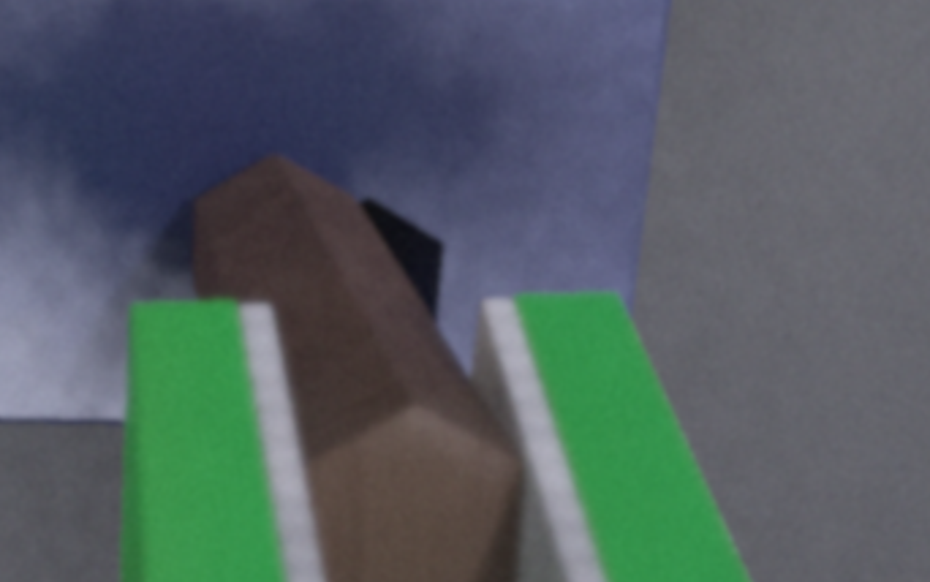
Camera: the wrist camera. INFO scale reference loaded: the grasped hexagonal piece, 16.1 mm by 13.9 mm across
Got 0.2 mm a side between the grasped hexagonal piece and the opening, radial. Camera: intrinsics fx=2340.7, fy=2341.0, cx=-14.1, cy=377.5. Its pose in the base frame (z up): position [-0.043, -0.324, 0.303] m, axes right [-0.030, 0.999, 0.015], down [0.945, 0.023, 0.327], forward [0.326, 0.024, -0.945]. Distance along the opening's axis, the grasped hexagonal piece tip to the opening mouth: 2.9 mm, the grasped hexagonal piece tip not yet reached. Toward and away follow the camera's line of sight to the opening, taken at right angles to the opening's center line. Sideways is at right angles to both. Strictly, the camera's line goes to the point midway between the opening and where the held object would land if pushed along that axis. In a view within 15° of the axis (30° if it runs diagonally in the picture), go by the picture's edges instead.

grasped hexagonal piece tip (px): (272, 242)
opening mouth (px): (361, 285)
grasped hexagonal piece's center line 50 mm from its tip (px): (369, 442)
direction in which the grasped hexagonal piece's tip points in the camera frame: [-0.02, -0.33, 0.94]
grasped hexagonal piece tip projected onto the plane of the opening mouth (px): (268, 233)
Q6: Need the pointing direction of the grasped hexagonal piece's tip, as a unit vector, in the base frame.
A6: [0.00, 0.00, -1.00]
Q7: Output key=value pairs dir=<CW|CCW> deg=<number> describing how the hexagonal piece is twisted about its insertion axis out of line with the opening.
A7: dir=CCW deg=3
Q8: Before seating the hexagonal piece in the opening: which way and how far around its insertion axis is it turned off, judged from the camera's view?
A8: counterclockwise 3°
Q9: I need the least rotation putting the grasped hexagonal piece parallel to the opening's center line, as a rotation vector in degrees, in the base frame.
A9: [0, 0, 0]
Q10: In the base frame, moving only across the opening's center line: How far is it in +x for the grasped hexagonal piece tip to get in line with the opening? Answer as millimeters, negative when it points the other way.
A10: 4.6
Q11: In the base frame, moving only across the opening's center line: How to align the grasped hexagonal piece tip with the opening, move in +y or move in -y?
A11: +y
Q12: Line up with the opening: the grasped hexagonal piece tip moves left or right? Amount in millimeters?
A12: right, 5.2 mm
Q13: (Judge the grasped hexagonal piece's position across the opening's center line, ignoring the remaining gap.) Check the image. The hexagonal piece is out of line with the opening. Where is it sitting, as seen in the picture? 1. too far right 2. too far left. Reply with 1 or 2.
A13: 2
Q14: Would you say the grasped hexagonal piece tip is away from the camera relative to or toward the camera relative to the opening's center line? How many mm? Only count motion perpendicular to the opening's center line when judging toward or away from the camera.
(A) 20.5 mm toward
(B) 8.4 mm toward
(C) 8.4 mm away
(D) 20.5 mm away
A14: B
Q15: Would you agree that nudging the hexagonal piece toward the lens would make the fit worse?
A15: Yes
